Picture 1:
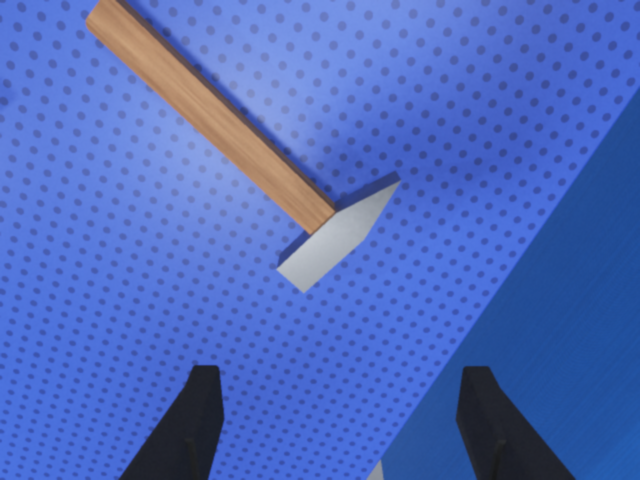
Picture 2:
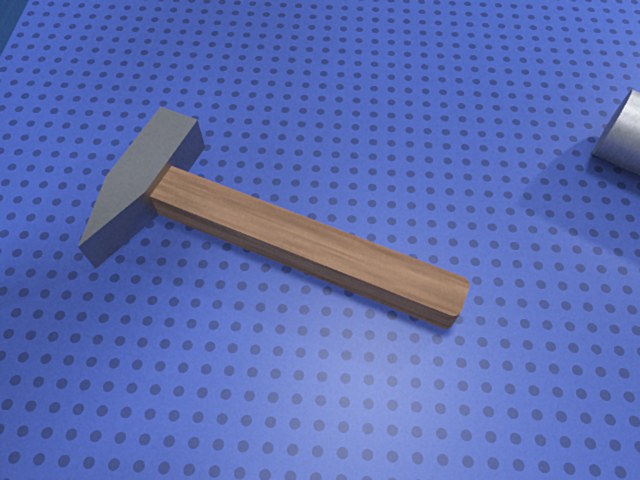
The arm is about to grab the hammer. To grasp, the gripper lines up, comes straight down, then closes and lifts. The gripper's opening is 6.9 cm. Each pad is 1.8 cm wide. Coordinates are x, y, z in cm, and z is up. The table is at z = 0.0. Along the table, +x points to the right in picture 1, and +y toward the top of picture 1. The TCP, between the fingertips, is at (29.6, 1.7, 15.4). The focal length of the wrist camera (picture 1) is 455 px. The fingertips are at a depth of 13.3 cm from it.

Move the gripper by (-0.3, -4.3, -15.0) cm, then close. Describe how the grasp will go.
It slips out as the fingers close.
